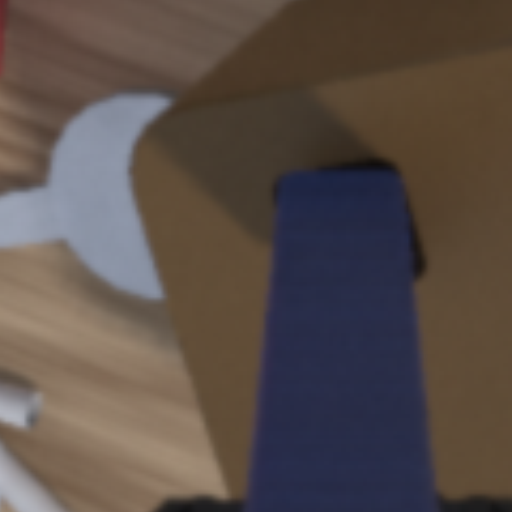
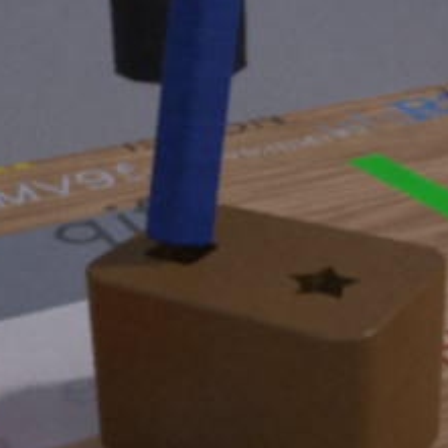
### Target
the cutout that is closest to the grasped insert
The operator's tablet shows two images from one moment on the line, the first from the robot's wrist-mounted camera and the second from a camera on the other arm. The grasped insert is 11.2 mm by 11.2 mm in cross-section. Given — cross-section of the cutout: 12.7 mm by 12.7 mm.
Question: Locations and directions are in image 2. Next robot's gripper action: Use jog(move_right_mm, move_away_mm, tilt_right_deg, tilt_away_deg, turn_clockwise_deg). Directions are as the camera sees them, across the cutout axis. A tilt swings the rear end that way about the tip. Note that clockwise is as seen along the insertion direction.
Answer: jog(0.6, -0.5, -9, -14, -15)
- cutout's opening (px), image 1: (348, 228)
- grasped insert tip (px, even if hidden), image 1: (341, 227)
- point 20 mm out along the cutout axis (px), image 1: (283, 315)
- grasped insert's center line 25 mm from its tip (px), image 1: (341, 323)
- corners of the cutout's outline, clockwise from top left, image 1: (266, 176), (395, 153), (431, 280), (303, 300)
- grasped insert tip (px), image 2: (178, 241)
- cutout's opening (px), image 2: (181, 250)
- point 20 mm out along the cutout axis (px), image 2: (177, 162)
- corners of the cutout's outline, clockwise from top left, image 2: (140, 255), (174, 234), (222, 245), (189, 266)
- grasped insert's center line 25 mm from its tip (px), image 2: (191, 126)
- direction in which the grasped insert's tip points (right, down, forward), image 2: [-0.12, 0.97, 0.19]
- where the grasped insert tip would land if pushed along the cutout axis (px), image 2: (178, 249)
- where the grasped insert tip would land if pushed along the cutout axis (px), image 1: (346, 220)
